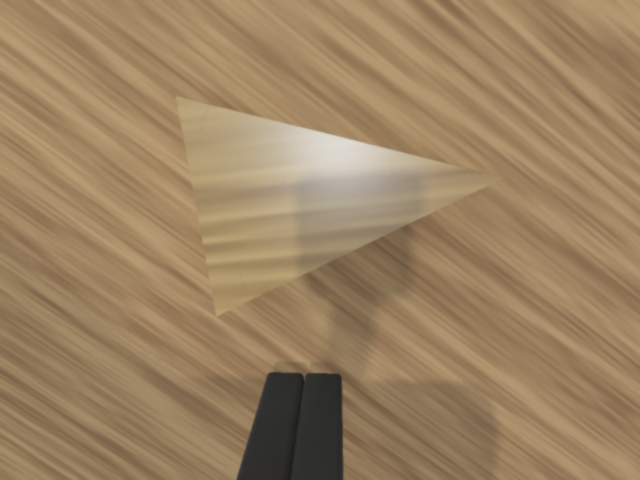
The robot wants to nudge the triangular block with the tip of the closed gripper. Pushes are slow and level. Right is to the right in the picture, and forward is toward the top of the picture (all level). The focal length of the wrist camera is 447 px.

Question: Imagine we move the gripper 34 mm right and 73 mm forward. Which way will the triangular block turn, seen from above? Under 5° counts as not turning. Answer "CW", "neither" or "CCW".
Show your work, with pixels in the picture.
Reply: The push goes from (304, 390) to (423, 159).
In the picture, it goes mostly up.
The center of mass is at (299, 195).
The push's line passes right of the center of mass.
Pushing up, right of the center of mass, turns it counterclockwise.
Answer: CCW

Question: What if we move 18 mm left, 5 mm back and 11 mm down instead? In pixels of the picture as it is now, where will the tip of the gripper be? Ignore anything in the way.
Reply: (254, 383)
